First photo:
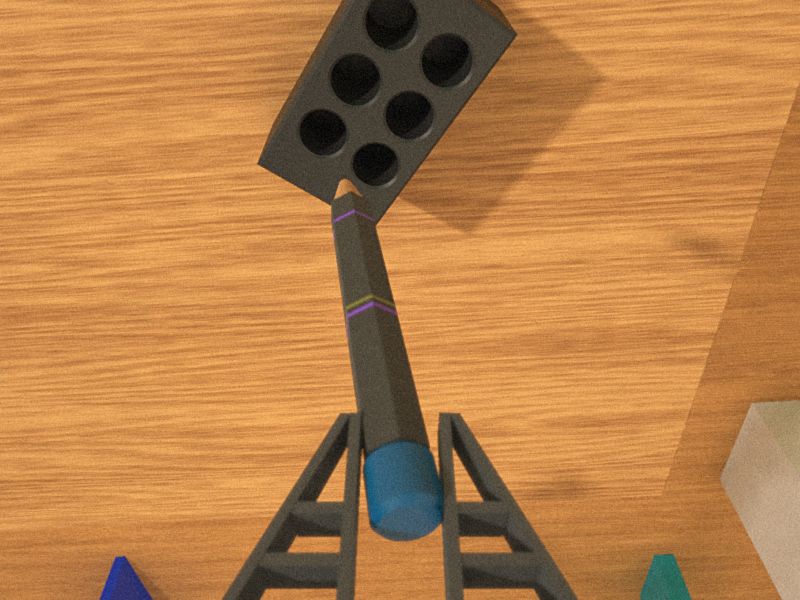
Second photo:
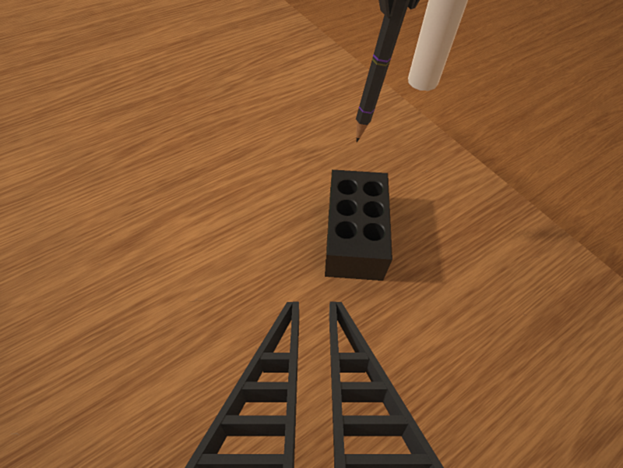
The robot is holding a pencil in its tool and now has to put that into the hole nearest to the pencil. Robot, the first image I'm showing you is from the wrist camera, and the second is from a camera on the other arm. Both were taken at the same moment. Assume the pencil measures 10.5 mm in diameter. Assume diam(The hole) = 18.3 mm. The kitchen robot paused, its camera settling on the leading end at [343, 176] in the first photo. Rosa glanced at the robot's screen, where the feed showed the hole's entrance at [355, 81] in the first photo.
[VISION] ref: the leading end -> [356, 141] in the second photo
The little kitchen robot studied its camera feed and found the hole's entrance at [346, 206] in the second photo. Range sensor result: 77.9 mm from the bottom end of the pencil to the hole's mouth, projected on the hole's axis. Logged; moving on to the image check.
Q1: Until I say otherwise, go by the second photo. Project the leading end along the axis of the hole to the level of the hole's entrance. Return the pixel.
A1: [346, 206]
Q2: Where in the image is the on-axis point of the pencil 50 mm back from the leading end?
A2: [376, 75]
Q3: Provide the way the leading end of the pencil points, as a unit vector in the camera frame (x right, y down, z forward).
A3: [-0.14, 0.57, 0.81]
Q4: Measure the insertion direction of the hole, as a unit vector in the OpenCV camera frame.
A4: [-0.01, 0.52, 0.85]
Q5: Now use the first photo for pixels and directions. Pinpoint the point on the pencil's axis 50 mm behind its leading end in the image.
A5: [365, 289]
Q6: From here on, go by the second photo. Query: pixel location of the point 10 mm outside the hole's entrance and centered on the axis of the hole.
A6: [347, 200]
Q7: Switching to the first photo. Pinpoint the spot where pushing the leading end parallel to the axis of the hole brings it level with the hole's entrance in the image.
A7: [355, 81]
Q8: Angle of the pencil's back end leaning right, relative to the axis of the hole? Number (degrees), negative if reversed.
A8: 8
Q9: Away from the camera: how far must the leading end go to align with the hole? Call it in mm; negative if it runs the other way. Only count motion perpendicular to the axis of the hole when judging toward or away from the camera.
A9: 0
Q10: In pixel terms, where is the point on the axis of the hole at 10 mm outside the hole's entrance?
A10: [354, 90]
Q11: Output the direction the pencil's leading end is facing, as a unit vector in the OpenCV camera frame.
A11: [-0.16, -0.61, 0.78]
